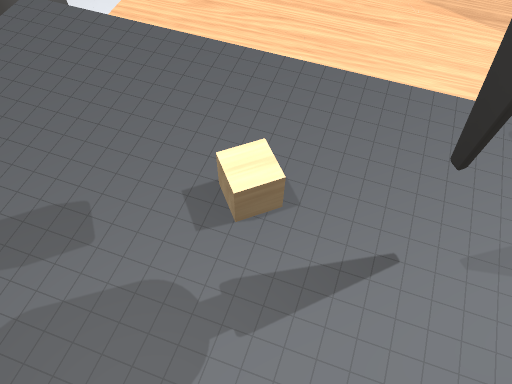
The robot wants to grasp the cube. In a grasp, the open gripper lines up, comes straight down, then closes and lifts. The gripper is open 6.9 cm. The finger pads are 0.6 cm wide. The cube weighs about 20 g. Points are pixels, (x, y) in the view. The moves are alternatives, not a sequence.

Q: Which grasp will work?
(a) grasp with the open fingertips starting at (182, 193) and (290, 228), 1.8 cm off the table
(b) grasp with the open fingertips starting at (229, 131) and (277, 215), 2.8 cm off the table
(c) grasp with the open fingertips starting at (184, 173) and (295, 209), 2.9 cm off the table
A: (b)

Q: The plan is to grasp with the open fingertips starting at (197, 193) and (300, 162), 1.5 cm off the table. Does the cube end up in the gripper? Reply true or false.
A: true

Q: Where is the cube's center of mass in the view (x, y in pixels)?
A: (250, 180)

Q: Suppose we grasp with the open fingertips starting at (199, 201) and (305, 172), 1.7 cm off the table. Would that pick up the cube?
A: Yes

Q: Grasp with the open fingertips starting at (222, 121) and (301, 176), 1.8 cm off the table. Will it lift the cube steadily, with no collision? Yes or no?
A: No

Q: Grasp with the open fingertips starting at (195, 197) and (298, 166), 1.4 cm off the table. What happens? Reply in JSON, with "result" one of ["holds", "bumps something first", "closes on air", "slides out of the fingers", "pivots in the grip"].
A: {"result": "holds"}
